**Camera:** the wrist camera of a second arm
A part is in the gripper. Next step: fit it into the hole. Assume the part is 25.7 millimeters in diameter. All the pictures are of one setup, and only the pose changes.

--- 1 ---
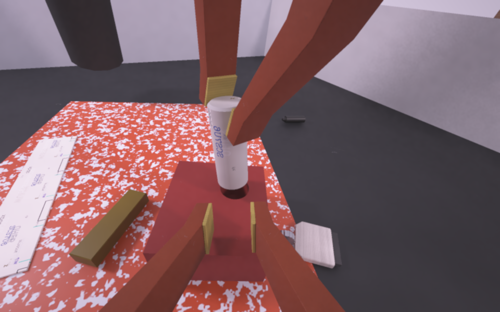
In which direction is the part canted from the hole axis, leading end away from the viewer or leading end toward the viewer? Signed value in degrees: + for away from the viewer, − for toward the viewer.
-3.6
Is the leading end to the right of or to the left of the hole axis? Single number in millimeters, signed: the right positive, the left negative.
-2.1
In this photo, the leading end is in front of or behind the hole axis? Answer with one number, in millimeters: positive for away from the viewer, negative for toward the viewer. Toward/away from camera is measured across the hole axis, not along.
-1.0
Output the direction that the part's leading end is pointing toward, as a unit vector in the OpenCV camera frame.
[0.01, 0.82, 0.58]

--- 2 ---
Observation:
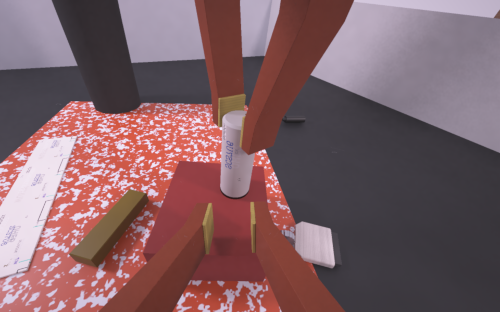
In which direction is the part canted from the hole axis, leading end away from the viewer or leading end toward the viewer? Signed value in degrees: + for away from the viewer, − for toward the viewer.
0.0
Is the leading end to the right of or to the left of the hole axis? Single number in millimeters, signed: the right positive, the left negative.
0.0
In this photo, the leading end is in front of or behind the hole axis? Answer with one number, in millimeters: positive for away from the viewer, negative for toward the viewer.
0.0
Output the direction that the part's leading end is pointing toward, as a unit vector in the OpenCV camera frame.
[-0.12, 0.77, 0.63]
